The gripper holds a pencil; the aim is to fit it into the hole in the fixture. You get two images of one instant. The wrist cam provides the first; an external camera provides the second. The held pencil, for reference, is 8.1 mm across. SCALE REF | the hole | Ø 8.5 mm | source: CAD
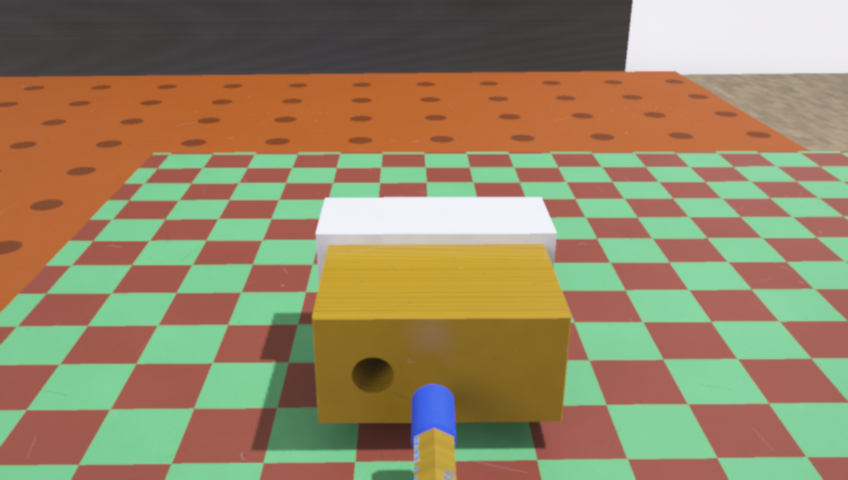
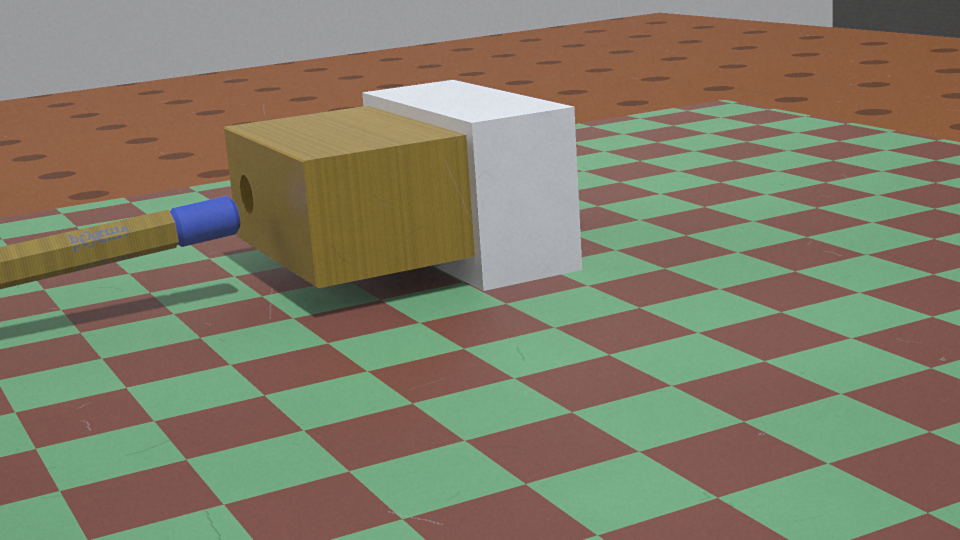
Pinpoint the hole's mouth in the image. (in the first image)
[373, 375]
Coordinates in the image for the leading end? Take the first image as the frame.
[432, 398]
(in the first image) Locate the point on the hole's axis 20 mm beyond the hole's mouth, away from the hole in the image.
[368, 439]
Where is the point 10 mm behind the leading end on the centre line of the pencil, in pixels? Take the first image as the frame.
[433, 433]
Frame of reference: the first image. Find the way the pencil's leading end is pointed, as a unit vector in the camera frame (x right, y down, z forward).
[-0.01, -0.46, 0.89]
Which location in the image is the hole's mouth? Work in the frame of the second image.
[246, 194]
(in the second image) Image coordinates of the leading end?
[235, 214]
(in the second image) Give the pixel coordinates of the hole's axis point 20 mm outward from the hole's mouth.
[153, 210]
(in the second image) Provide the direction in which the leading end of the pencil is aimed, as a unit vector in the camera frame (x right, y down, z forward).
[0.89, -0.24, 0.40]
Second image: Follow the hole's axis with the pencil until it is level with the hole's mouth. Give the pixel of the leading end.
[264, 209]
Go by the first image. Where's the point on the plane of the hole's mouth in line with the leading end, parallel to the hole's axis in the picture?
[431, 379]
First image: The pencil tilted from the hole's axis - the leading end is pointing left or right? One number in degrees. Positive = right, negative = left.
1
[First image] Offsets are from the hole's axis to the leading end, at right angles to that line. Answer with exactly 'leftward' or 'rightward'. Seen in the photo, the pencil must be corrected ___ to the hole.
leftward
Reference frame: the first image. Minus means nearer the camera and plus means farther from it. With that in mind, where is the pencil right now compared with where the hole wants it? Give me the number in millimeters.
+0.8 mm
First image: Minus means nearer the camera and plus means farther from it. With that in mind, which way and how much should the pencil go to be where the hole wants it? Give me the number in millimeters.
-0.8 mm
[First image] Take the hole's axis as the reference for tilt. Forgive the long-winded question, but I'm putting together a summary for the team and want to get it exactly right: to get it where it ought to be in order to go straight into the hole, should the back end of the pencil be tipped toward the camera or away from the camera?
Toward
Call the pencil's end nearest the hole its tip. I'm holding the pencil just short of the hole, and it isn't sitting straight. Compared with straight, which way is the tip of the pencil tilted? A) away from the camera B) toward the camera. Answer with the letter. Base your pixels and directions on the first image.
B
